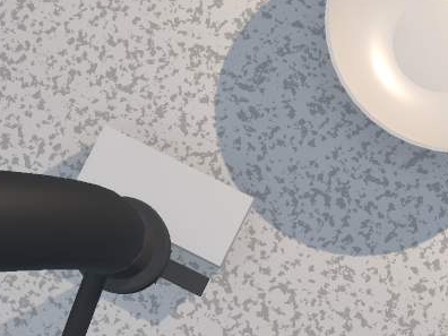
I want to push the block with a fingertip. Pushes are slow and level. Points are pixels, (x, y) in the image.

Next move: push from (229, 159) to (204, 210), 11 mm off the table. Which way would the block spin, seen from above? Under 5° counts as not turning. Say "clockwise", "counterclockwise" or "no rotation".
clockwise

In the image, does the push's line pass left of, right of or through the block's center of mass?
Right of it

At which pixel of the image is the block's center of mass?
(163, 197)
